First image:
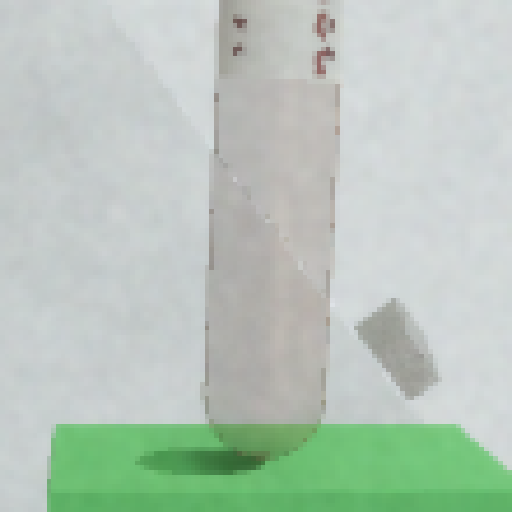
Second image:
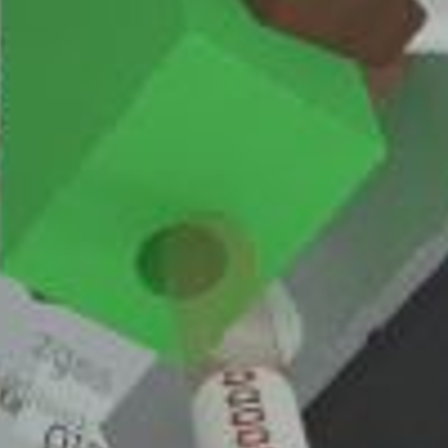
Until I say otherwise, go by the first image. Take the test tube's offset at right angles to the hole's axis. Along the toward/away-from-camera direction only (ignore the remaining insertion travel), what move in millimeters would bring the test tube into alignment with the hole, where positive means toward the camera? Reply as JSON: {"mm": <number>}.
{"mm": 1.2}

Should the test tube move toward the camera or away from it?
toward

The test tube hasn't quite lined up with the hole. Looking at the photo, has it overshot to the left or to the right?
It has overshot to the right.

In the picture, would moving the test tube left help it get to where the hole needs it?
Yes

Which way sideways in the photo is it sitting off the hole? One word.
right

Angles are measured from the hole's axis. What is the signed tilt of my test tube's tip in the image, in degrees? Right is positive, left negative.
-2°

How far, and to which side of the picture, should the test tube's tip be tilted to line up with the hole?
2° to the right
